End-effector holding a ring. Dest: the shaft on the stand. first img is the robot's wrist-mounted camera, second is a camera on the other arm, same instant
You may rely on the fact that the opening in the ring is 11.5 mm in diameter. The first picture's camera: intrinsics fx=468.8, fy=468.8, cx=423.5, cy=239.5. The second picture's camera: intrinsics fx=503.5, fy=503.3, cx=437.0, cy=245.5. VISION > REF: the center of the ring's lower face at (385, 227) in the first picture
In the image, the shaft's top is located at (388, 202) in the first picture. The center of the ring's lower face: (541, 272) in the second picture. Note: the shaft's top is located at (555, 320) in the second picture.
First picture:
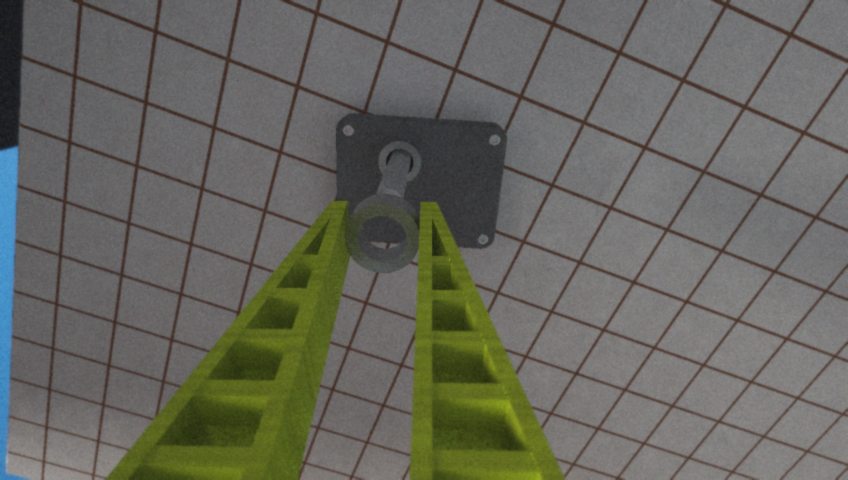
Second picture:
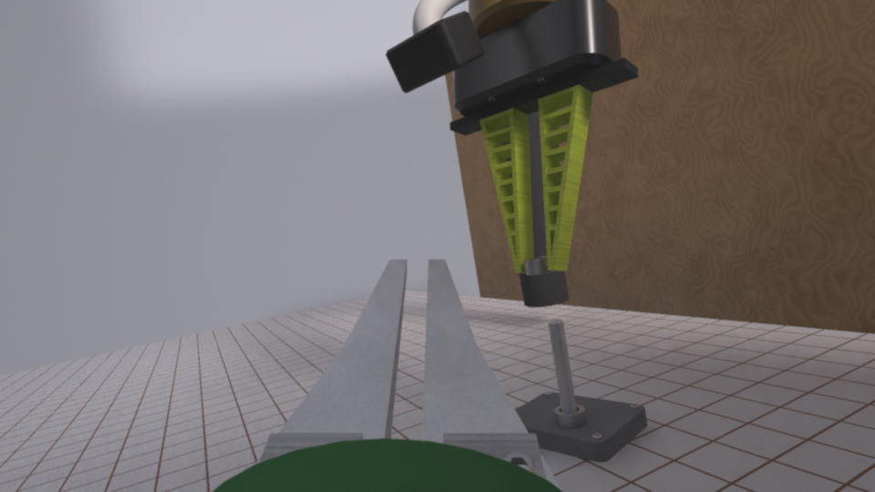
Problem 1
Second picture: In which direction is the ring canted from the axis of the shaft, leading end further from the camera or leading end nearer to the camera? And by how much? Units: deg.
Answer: 0.9° further
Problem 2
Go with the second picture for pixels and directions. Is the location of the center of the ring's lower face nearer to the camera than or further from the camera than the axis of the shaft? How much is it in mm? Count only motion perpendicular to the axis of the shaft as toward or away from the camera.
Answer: 1.6 mm nearer
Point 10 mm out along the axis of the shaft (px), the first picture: (384, 213)
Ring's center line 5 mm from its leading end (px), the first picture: (383, 234)
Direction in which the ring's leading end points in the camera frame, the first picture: [0.01, -0.37, 0.93]
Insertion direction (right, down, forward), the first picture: [0.02, -0.39, 0.92]
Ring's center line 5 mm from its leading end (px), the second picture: (540, 263)
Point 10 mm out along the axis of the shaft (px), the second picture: (552, 303)
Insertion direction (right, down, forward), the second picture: [0.16, 0.99, 0.03]
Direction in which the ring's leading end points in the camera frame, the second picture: [0.18, 0.98, 0.04]
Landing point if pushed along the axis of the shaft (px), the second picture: (549, 321)
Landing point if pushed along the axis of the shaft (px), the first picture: (394, 193)
